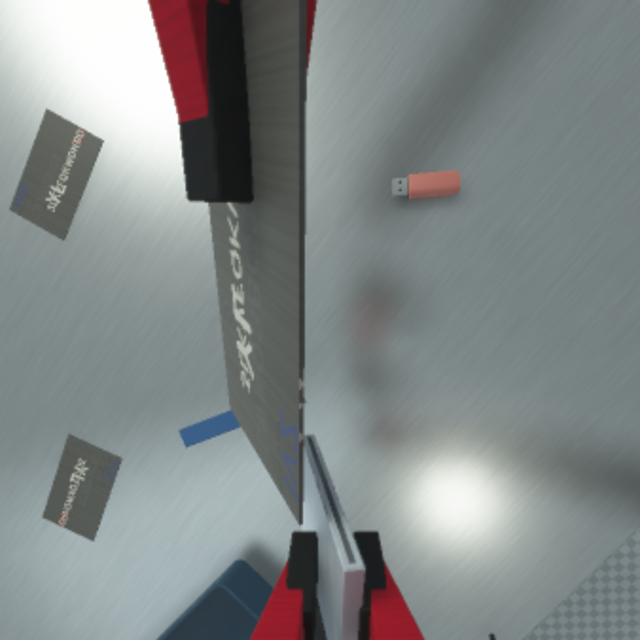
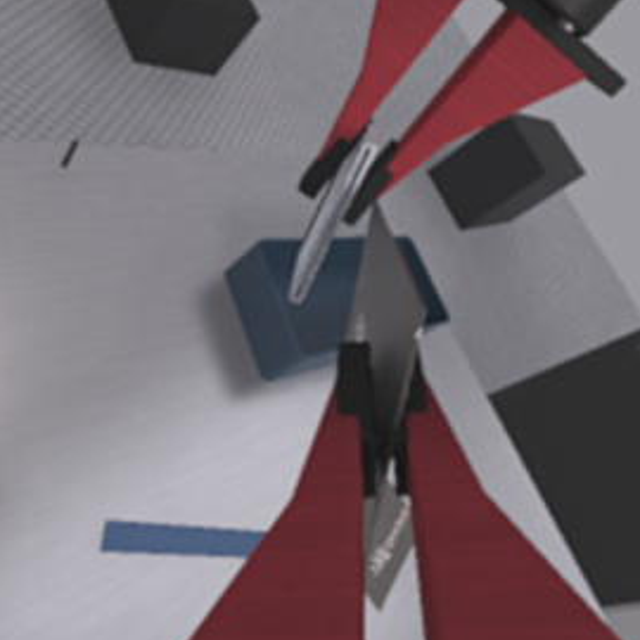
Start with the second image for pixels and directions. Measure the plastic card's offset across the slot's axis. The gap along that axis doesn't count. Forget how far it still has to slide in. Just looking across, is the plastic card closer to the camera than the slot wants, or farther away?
farther away
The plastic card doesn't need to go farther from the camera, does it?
No, it doesn't.
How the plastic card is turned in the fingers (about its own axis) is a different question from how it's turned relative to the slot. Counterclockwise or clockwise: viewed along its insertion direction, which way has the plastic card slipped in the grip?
It has slipped clockwise in the grip.
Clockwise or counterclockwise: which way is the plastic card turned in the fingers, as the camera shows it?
clockwise
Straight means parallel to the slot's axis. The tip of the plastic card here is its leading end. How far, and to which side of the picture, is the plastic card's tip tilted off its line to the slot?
3° to the left
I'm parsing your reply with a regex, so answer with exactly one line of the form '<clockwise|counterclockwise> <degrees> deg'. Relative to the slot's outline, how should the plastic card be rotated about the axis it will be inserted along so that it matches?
clockwise 15 deg
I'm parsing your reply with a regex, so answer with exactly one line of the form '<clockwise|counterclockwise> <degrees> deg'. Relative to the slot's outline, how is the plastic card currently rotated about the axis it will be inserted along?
counterclockwise 15 deg
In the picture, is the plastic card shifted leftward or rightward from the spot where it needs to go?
It's shifted rightward.
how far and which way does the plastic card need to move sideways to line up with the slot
9.5 mm left
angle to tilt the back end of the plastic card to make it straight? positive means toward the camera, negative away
-6°
